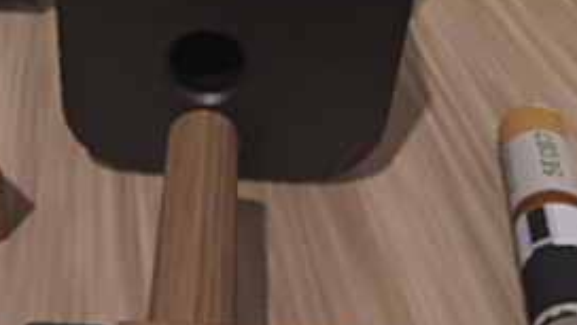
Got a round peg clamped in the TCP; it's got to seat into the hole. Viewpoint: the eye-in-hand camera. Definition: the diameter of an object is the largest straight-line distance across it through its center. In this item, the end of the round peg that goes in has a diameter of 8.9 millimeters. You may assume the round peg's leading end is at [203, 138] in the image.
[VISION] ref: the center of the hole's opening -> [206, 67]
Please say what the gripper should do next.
It's lined up and straight, so push it straight in.

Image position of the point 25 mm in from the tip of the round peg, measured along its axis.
[193, 291]

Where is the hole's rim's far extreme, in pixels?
[204, 98]

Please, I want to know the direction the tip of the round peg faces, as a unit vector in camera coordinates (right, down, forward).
[0.04, -0.56, 0.83]

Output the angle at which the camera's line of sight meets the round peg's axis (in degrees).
39°

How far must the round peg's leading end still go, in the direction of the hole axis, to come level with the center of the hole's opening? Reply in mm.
16 mm

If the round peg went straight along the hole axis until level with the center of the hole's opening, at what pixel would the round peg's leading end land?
[207, 66]
